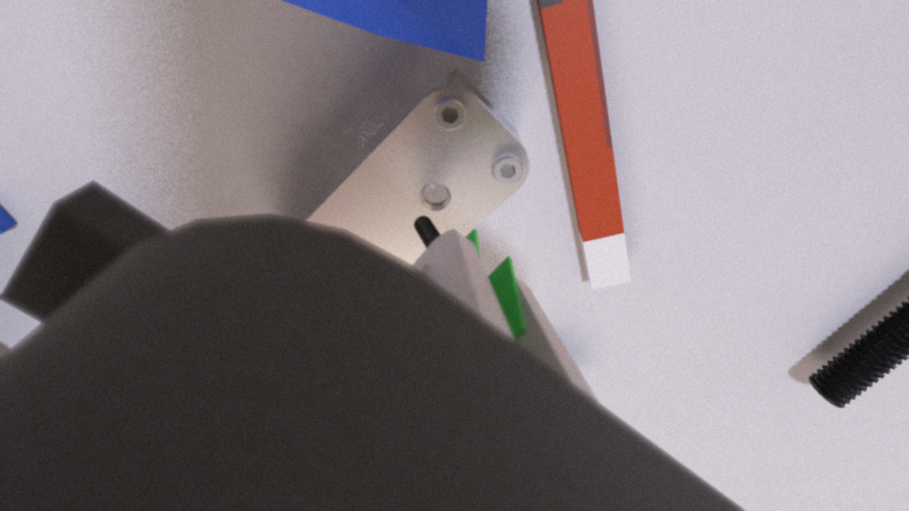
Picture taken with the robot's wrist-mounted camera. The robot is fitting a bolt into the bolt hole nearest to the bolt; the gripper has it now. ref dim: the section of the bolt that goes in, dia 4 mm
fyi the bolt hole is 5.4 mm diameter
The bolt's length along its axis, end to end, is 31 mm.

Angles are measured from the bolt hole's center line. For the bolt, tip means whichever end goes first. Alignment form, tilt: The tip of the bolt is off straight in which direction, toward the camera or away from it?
The tip is off straight by 8° away from the camera.
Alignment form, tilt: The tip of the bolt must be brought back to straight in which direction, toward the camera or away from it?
The tip must be brought back 8° toward the camera.
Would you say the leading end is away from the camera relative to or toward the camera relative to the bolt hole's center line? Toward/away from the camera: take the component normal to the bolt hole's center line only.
away
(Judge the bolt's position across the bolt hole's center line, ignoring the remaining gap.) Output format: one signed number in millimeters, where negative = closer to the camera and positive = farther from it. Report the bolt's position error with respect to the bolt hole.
4
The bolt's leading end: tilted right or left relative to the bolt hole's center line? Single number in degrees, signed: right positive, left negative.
-16
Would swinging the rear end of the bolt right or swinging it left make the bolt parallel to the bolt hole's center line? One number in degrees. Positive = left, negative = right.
16
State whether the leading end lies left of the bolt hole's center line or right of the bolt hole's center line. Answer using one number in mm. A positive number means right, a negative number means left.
-2
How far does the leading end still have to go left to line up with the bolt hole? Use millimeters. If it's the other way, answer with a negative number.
-2
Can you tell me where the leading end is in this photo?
(422, 223)
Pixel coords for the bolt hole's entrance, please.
(435, 196)
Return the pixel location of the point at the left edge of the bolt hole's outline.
(422, 195)
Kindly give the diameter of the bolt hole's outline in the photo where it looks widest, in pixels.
25 px
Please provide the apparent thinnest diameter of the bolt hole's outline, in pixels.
22 px
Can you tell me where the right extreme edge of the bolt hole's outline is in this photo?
(447, 198)
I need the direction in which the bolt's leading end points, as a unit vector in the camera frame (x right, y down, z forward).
[-0.28, -0.42, 0.86]
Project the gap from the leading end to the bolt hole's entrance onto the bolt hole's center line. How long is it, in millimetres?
6 mm
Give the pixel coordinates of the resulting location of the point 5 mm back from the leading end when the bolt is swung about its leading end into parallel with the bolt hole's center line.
(421, 235)
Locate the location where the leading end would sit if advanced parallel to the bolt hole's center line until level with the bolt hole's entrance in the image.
(424, 210)
